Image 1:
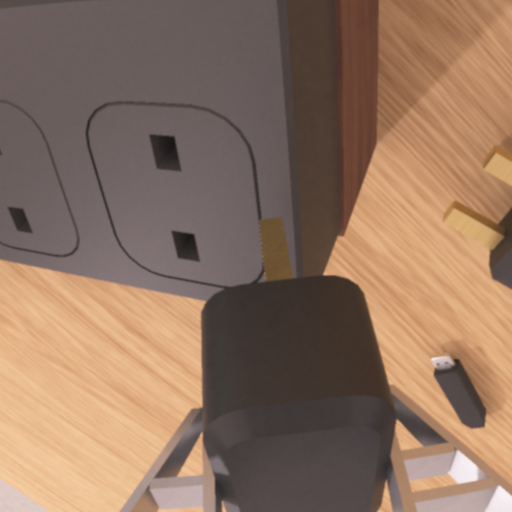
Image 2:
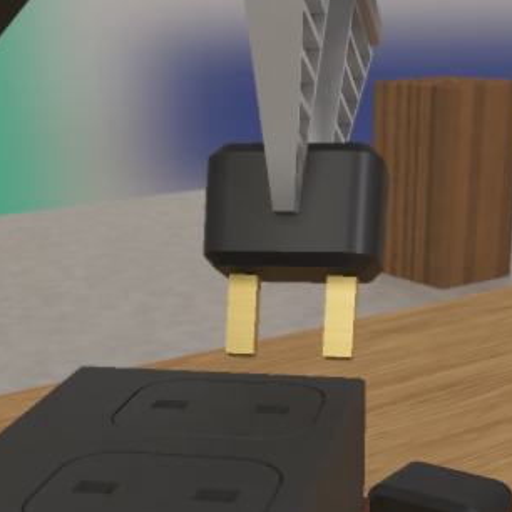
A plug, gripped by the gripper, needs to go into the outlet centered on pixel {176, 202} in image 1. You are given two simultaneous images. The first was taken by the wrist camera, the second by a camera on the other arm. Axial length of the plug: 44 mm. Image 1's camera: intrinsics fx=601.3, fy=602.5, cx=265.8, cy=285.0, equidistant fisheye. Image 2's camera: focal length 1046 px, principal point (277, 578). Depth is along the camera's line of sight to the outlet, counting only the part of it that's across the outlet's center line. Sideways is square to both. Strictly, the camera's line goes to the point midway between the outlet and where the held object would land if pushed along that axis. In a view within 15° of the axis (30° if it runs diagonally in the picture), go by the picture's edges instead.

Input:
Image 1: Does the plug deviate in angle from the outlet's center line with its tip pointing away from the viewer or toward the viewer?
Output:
away
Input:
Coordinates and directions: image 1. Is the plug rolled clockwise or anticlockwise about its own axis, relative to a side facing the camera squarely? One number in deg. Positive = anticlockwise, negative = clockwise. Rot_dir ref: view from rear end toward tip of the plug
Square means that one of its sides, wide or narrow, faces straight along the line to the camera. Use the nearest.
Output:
-2
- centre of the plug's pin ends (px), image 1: (276, 277)
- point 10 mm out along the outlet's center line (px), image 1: (152, 235)
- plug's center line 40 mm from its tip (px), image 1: (302, 473)
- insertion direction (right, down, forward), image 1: [0.32, -0.68, 0.66]
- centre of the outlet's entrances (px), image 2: (220, 406)
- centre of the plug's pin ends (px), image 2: (289, 358)
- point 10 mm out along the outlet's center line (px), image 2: (217, 360)
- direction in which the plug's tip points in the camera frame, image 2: [-0.05, 0.99, 0.10]
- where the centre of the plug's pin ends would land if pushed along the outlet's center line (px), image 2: (289, 378)
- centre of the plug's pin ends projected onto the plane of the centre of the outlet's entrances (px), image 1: (283, 261)
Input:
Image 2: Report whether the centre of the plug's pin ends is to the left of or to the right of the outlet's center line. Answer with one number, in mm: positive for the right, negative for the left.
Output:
+15.3
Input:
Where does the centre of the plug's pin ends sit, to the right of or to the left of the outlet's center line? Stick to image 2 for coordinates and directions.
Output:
right
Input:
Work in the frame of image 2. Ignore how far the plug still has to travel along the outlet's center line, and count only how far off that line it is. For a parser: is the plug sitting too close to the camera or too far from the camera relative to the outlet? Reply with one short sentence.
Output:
It is too far from the camera.
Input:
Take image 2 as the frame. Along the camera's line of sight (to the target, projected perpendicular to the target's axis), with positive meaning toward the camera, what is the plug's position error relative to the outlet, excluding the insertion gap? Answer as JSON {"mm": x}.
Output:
{"mm": -17.3}
